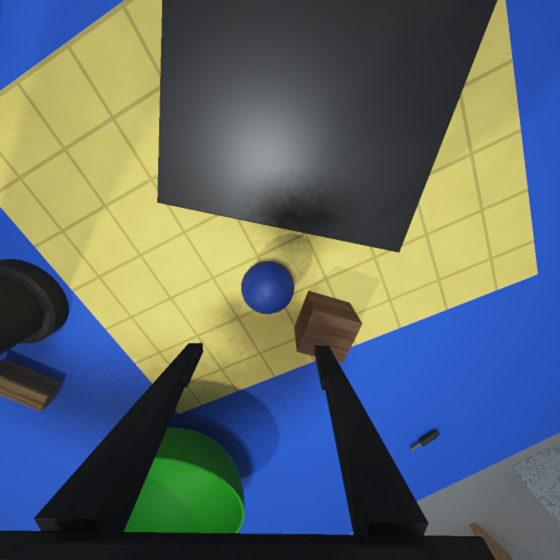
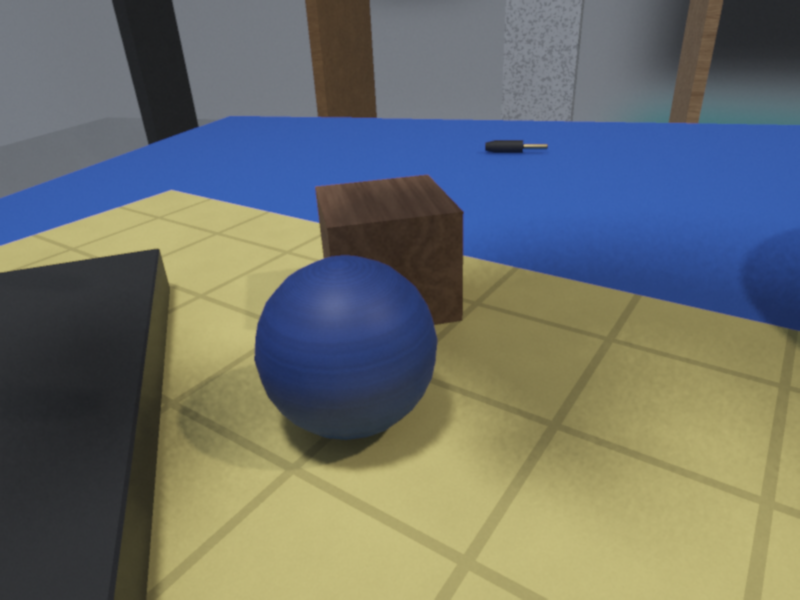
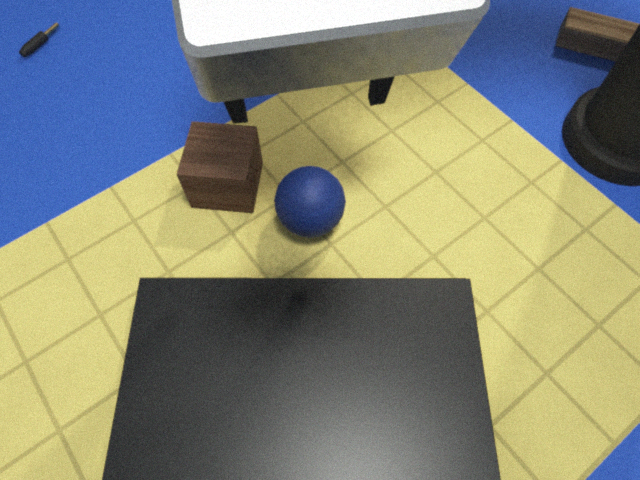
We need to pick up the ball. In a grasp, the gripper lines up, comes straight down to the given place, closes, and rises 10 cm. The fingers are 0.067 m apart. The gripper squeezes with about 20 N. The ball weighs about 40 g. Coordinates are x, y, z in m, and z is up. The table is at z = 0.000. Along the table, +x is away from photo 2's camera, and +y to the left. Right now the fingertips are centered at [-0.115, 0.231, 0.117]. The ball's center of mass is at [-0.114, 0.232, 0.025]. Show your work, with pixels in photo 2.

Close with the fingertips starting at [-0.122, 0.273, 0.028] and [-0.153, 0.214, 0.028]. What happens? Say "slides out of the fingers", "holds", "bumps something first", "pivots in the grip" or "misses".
Open fingertips: [191, 358] and [417, 427]
Their height above the table: 0.028 m
Way in: clear.
The fingers overlap it by 0.008 m from their tips.
They meet a corner or a slope.
That's too steep for friction to hold.
Answer: slides out of the fingers
